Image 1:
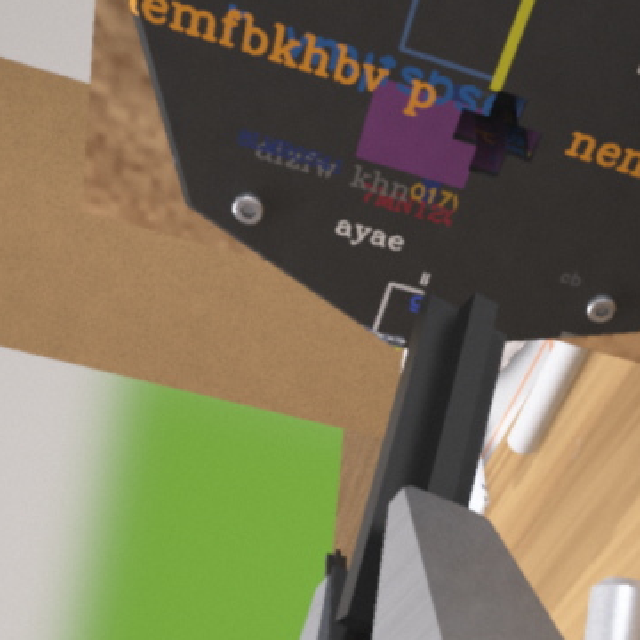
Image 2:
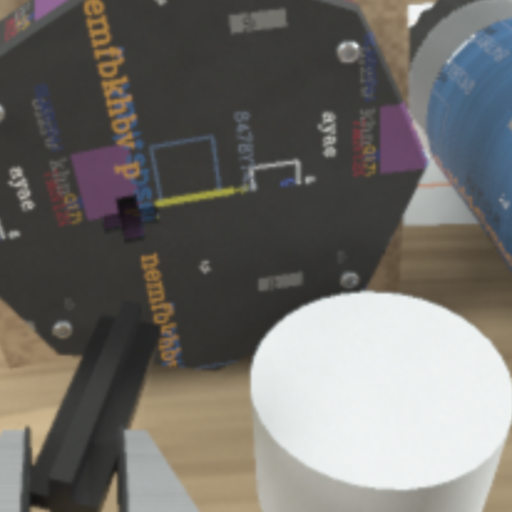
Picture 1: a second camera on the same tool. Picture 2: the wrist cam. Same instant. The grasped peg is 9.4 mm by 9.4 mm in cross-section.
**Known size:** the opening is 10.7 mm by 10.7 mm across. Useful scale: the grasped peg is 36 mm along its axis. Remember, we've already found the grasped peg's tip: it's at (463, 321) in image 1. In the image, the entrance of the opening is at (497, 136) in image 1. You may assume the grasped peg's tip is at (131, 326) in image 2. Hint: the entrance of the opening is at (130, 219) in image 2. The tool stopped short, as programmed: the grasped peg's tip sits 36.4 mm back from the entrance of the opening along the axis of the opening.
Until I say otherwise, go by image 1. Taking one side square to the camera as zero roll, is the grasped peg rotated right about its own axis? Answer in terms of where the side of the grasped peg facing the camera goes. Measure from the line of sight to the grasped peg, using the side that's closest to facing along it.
yes
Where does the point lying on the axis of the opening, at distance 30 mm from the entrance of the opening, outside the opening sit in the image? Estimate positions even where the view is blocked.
(510, 275)
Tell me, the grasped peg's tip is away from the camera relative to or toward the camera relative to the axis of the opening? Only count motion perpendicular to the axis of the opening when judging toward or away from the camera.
away
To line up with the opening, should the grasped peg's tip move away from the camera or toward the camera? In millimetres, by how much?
toward, 0.6 mm
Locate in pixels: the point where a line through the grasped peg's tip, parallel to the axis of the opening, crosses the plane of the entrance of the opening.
(455, 145)
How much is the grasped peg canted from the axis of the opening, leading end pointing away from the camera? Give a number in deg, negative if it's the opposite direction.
-13
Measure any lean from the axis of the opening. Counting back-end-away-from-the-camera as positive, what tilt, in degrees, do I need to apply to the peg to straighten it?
-13 degrees
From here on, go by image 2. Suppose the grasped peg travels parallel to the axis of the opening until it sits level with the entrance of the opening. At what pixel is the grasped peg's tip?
(111, 202)
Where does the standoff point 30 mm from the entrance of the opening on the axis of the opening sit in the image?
(149, 319)
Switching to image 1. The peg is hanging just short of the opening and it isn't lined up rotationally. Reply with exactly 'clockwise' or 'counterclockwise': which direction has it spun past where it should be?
clockwise
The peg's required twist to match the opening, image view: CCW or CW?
CCW
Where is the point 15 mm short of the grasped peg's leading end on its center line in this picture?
(434, 441)
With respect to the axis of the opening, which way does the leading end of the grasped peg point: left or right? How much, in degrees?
right, 14°
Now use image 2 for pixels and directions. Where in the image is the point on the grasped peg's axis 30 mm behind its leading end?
(75, 468)
